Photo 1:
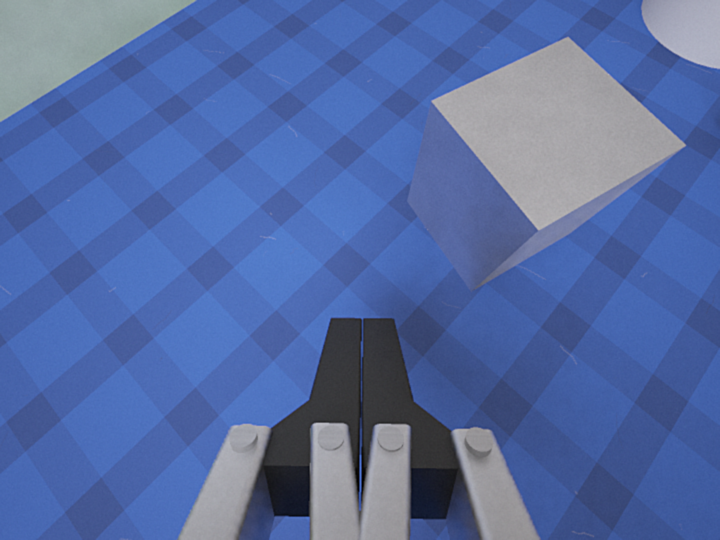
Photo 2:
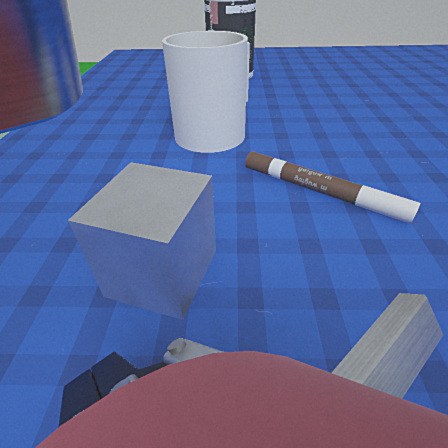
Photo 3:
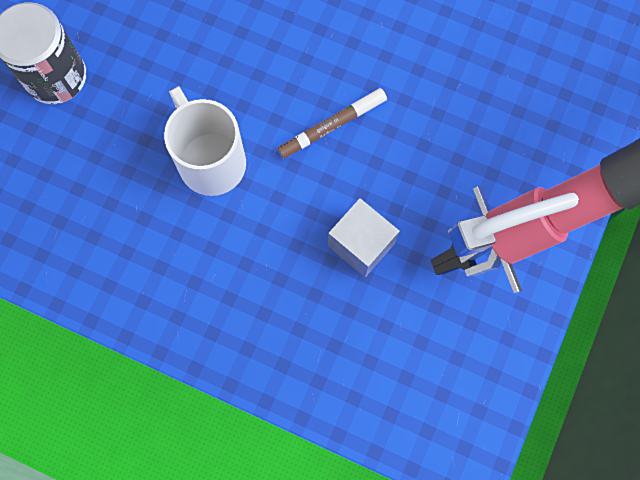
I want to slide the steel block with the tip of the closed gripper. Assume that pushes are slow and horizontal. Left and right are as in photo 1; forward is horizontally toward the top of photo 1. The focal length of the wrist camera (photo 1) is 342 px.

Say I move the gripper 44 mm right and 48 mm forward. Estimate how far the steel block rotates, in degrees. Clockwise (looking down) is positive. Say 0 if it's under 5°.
0

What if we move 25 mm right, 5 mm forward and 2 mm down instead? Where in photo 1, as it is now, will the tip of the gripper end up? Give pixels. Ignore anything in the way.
(446, 323)

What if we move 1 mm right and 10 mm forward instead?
(363, 308)
